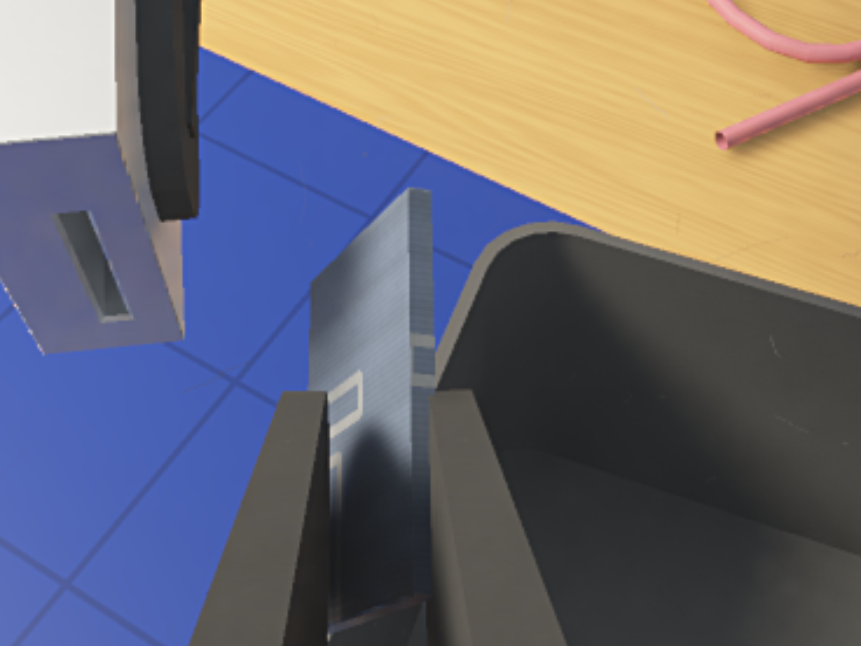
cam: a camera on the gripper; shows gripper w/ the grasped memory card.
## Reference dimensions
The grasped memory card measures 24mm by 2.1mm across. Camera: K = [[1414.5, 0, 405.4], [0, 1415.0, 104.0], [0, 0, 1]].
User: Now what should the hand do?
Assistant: Tilt the grasped memory card's back end 5° right and 4° to the near side, pivoting on its leading end. Roll it 22° counterclockwise, as seen from its back end. Shift the grasped memory card 25 mm left and 11 mm to the far side. Then push it straight in.
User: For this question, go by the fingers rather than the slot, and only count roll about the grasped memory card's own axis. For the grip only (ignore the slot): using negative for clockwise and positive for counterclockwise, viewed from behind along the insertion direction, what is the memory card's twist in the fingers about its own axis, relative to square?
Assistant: -22°
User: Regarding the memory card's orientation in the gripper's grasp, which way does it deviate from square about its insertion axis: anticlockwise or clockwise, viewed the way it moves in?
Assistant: Clockwise
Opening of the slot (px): (95, 271)
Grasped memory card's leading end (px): (366, 238)
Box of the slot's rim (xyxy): [56, 213, 129, 320]
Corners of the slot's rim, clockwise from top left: (56, 215), (85, 213), (129, 318), (103, 320)
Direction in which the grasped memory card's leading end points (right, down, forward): [-0.01, -0.89, 0.46]
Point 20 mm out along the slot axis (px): (95, 480)
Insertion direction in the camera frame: [-0.11, -0.86, 0.50]
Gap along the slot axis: 4 mm
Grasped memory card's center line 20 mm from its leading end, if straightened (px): (390, 459)
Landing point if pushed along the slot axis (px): (362, 201)
